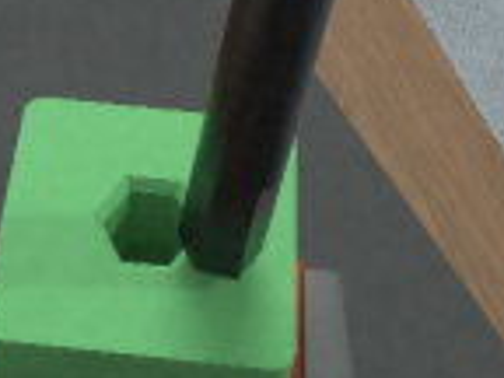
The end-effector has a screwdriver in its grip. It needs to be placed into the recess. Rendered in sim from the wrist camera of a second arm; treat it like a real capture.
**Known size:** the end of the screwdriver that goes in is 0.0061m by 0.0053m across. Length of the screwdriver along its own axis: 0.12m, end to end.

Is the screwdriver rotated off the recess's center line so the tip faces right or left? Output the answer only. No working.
left
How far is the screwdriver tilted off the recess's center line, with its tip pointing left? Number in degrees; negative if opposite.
+5
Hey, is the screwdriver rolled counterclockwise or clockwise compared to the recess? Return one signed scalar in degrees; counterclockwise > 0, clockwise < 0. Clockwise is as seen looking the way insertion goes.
-4
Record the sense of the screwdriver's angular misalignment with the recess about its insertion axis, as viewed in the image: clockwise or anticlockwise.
clockwise
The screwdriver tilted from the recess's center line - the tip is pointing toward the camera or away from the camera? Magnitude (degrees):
0 deg
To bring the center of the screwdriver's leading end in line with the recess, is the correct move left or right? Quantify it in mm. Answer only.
5.1 mm left
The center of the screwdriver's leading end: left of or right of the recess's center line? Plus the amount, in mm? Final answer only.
5.1 mm right
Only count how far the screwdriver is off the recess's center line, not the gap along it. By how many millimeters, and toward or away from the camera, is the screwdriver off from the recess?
1.9 mm toward the camera.
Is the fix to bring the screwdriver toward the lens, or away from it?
Away from the lens, 1.9 mm.
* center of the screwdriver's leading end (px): (218, 245)
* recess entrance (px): (149, 221)
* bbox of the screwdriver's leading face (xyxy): [178, 209, 258, 282]
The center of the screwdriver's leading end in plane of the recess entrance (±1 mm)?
yes
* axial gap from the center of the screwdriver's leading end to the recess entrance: 0.9 mm
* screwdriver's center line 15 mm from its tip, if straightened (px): (234, 100)
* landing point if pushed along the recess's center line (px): (217, 252)
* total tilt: 5 deg
